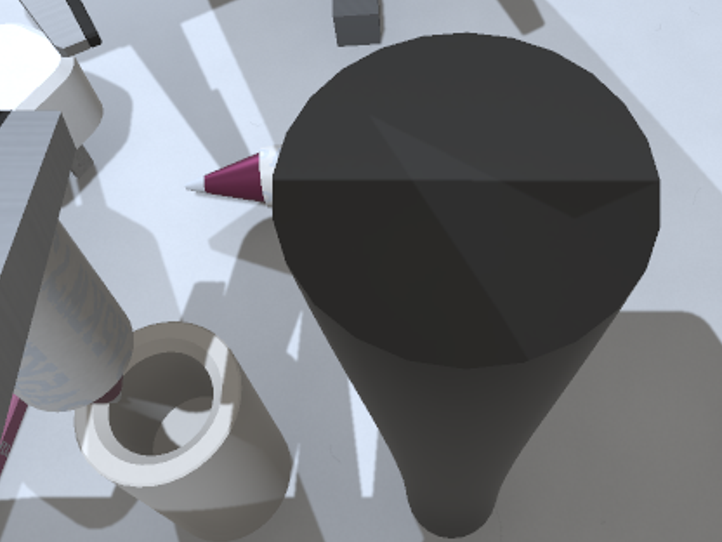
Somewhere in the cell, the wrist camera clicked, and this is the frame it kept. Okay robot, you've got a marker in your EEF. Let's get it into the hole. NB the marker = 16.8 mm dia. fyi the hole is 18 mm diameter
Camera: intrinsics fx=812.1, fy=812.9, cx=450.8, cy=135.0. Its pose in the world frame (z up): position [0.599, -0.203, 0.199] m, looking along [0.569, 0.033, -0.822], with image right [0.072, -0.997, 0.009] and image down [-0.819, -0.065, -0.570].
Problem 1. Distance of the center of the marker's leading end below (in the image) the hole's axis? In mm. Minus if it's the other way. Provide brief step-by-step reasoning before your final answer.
Bottom at [115, 397], hole at [158, 398]
Gap along the axis ≈ 9.1 mm
Pushed straight in, it lands at [133, 414]
Its miss has a component of 15.8 px toward the bottom of the picture
Scale that way ≈ 6.01 px/mm
Offset = 15.8 / 6.01 = 2.6 mm
Answer: 2.6
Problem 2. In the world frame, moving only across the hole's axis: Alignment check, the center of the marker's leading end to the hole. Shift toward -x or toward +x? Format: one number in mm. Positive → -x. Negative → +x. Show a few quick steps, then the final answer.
Move to the right ≈ 3.7 mm, along [0.07, -1.00, 0.00]
Move toward the bottom of the picture ≈ -2.6 mm, along [-1.00, -0.07, 0.00]
x: 3.7 × 0.07 + -2.6 × -1.0 = 2.9 mm
Answer: -2.9
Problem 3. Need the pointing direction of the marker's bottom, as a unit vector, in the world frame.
[0.00, 0.04, -1.00]
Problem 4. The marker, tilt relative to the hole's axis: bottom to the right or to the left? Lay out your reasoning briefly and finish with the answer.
Bottom at [115, 397]
30 mm back along its center line: [50, 328]
If it were straight, that would be at [40, 328]
The difference has a component of 9.8 px to the right
At about 7.63 px/mm, that's 9.8 / 7.63 = 1.3 mm
Its top leans asin(1.3 / 30) = 2° that way, so its bottom points to the left
Answer: left
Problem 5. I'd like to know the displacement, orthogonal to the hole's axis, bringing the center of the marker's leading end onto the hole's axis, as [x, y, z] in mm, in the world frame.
[2.9, -3.5, 0.0]
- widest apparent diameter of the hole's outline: 116 px
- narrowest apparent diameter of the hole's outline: 94 px
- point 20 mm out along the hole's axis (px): [120, 359]
